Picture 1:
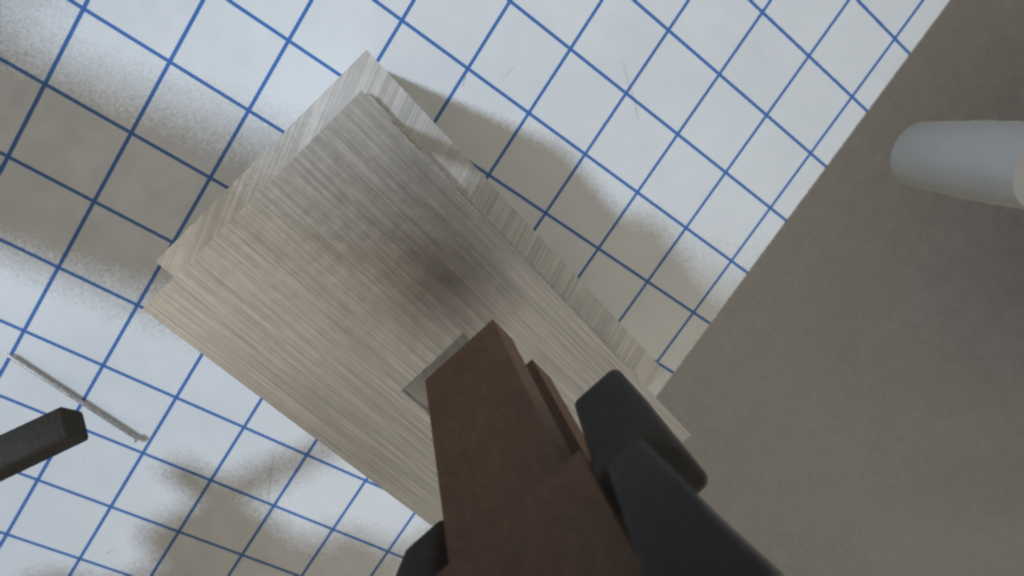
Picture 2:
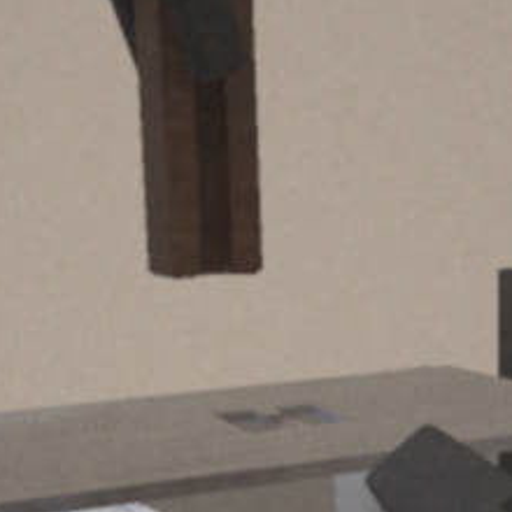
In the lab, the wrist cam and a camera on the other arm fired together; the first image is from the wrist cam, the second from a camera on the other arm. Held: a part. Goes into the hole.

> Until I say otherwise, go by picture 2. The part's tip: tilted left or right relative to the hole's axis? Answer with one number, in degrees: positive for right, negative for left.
0

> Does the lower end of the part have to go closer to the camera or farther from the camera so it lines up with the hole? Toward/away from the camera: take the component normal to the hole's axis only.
Closer

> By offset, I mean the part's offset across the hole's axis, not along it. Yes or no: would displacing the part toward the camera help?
Yes

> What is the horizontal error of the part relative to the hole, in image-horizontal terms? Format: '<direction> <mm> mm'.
left 16.3 mm

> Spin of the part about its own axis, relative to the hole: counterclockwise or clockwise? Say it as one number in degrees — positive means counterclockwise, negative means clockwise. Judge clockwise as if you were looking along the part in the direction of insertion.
-1

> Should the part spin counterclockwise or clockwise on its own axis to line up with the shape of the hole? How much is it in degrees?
Counterclockwise, 1°
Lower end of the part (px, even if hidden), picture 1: x=488, y=376
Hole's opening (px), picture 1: x=461, y=389
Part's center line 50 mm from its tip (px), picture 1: x=537, y=512
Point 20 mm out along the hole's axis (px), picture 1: x=470, y=424
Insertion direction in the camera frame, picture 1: [-0.19, -0.29, 0.94]
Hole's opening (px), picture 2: x=281, y=415
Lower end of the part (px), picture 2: x=203, y=274
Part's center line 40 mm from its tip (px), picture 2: x=195, y=95
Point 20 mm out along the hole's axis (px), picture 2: x=278, y=326
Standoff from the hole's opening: 31.5 mm
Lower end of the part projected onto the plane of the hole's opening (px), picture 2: x=209, y=409
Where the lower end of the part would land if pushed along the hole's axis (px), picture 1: x=471, y=328

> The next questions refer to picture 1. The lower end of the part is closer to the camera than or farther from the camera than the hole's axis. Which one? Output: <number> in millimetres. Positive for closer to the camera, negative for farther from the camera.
+17.5

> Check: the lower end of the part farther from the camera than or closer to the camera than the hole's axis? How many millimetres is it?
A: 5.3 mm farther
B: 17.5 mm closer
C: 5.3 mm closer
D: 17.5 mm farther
B
